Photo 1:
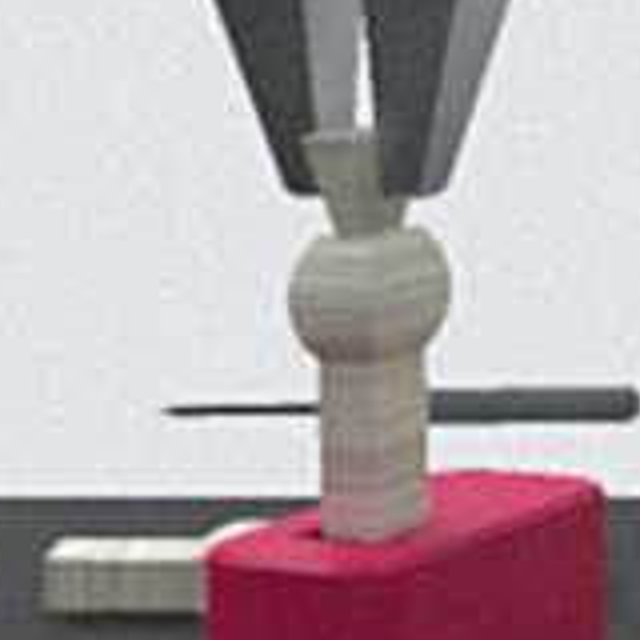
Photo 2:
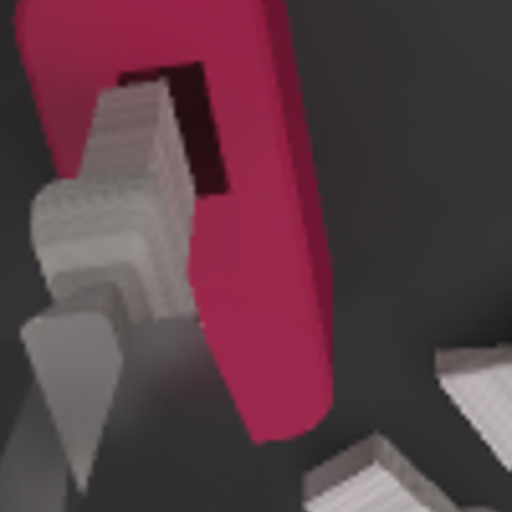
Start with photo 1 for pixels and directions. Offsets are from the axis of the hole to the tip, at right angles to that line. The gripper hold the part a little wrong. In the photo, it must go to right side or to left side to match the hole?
Left side

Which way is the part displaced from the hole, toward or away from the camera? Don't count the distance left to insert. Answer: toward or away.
toward

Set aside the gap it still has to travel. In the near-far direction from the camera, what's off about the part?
It's too near the camera.

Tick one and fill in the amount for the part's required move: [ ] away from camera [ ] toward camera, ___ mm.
Away from camera, 1.5 mm
